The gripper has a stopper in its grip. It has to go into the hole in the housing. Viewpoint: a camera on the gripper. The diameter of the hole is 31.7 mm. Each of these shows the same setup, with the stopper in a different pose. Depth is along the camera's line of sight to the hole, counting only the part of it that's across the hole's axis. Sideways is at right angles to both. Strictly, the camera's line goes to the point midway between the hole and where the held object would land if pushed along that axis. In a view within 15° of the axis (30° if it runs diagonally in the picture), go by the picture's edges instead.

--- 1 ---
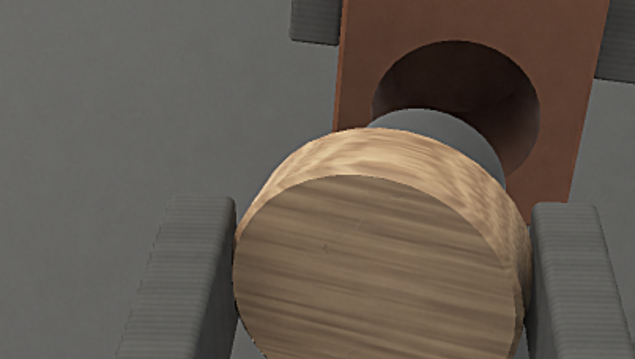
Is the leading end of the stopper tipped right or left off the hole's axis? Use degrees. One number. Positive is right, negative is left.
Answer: 9.9
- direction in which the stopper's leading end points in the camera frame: [0.22, -0.49, 0.84]

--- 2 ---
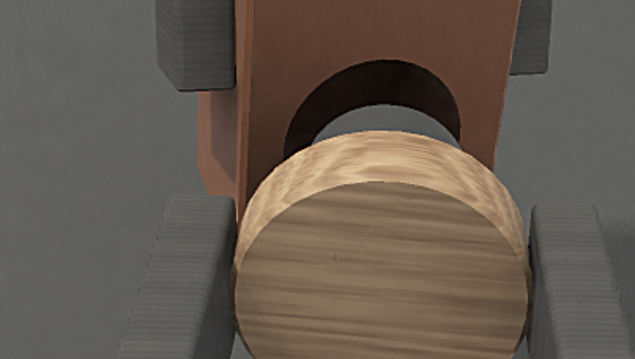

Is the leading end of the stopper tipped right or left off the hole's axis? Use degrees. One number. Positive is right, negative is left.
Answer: 17.2
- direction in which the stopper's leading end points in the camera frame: [-0.01, -0.53, 0.85]

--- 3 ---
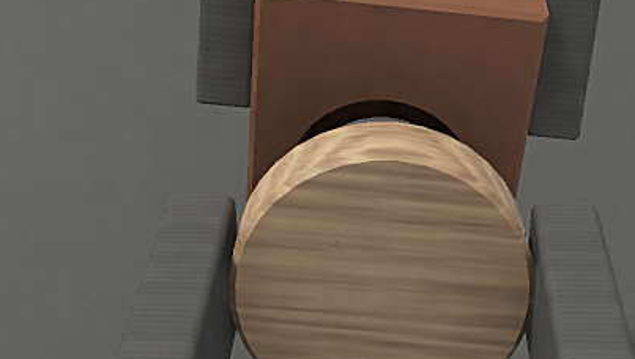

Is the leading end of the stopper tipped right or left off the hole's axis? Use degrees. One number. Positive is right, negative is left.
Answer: -1.7
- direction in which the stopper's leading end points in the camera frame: [-0.04, -0.41, 0.91]

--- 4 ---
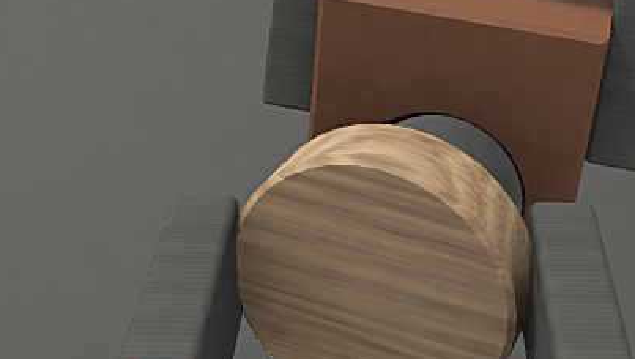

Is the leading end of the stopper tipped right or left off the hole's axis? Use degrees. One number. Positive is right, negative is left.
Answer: 8.6
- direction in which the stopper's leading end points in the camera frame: [0.32, -0.44, 0.84]

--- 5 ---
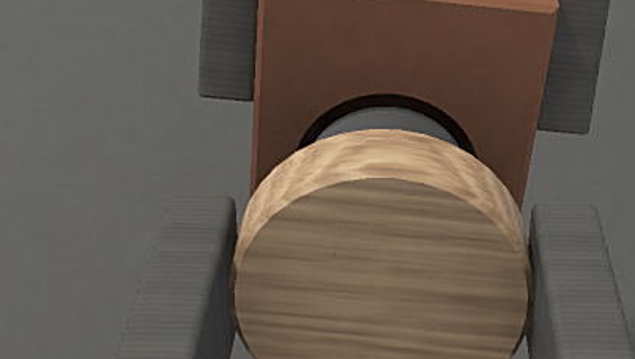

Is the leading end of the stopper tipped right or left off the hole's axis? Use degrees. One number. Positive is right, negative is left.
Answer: 0.0
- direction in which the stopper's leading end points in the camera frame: [-0.01, -0.51, 0.86]

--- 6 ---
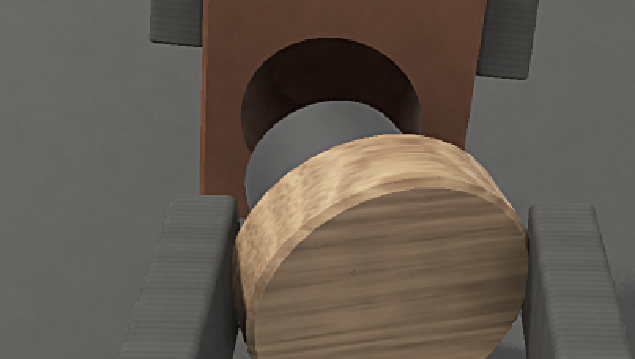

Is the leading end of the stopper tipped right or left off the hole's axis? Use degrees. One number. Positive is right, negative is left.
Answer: -20.7
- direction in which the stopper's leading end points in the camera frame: [-0.35, -0.57, 0.75]

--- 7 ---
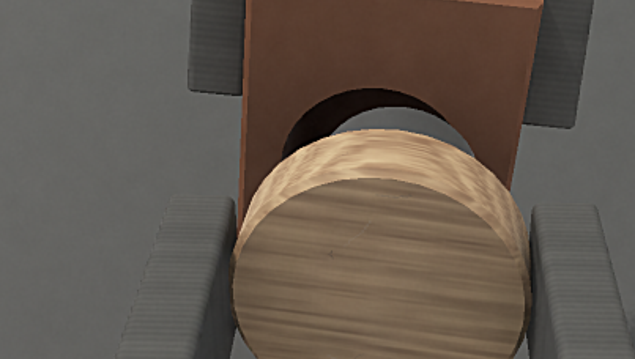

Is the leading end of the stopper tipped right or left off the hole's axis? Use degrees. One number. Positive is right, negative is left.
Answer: 4.0
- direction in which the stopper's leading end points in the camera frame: [0.06, -0.51, 0.86]

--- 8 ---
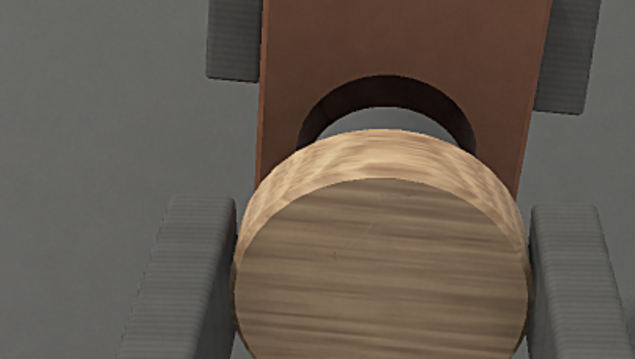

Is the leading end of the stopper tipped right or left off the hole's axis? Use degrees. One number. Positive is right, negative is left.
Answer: 0.0
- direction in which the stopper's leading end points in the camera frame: [-0.01, -0.51, 0.86]
